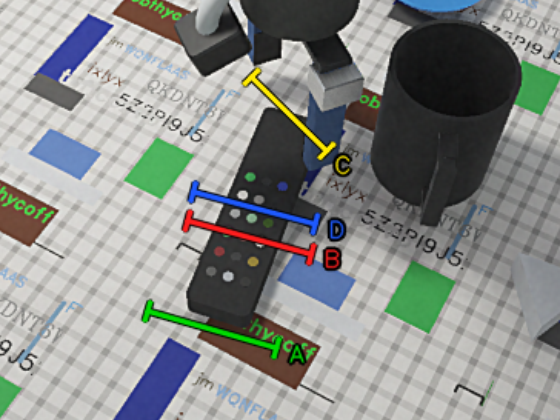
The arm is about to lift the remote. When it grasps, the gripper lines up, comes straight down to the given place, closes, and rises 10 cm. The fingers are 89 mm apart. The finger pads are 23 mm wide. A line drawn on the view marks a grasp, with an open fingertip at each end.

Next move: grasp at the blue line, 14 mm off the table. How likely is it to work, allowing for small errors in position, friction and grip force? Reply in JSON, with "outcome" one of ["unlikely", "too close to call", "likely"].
{"outcome": "likely"}
